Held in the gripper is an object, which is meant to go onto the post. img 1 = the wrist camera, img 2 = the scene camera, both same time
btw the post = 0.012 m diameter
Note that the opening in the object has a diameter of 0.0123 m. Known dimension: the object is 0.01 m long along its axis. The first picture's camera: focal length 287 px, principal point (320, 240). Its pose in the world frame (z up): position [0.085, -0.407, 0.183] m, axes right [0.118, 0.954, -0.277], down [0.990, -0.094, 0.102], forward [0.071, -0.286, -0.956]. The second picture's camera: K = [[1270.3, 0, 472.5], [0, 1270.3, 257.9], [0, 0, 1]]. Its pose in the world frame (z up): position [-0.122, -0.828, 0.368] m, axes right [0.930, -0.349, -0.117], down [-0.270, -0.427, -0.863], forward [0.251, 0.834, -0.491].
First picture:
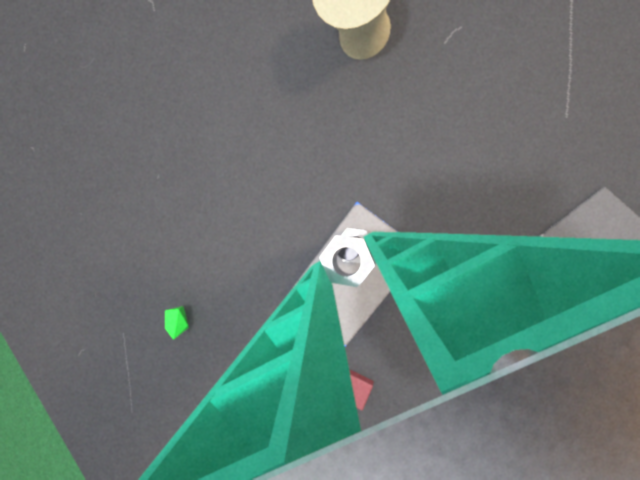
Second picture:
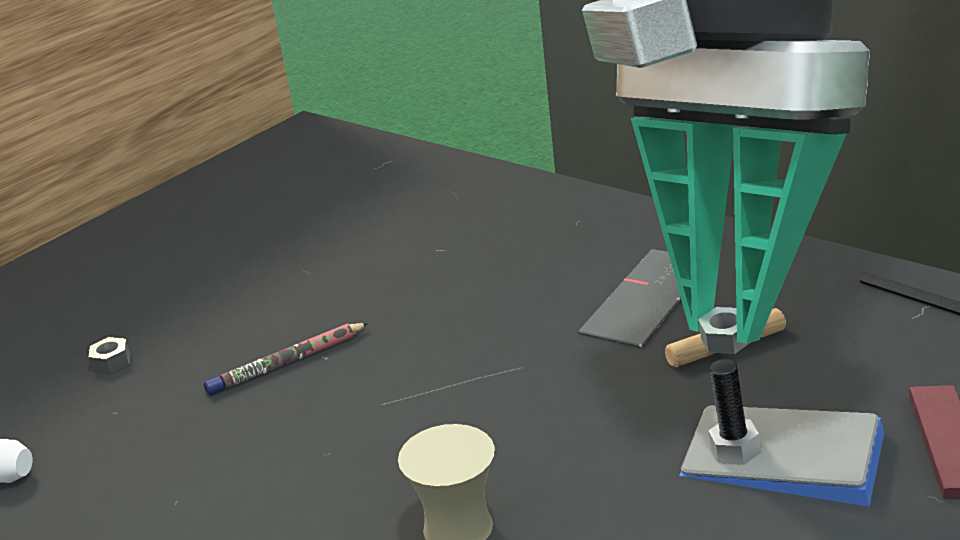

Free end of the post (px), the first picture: (347, 248)
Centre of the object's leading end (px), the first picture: (350, 259)
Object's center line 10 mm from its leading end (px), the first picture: (346, 261)
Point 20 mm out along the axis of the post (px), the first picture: (341, 250)
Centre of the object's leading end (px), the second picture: (726, 340)
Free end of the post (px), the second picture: (723, 366)
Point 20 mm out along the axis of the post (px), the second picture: (716, 326)
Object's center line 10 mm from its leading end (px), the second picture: (724, 320)
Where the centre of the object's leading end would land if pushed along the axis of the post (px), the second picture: (729, 360)
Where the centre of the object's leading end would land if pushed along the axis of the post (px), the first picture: (352, 257)

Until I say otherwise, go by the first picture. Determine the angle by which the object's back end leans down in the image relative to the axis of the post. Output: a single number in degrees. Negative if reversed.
0

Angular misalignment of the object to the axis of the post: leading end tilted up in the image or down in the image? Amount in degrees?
0°

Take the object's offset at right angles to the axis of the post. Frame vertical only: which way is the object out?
Toward the bottom
